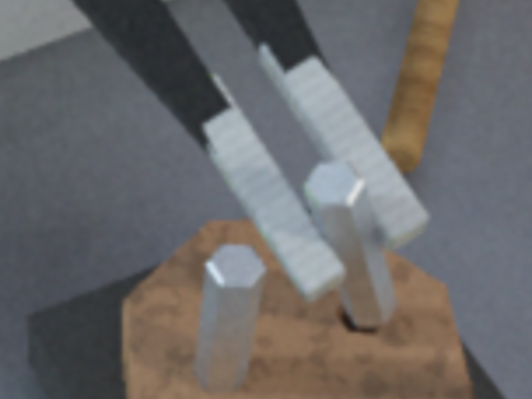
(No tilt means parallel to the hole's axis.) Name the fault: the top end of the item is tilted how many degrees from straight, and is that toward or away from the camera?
14 degrees toward the camera

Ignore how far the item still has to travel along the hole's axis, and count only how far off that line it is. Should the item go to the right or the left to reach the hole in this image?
The left

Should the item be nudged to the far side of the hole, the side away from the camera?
Yes

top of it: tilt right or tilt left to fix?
right

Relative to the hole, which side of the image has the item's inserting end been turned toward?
Right

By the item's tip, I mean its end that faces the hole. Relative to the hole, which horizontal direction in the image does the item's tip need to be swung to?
Left
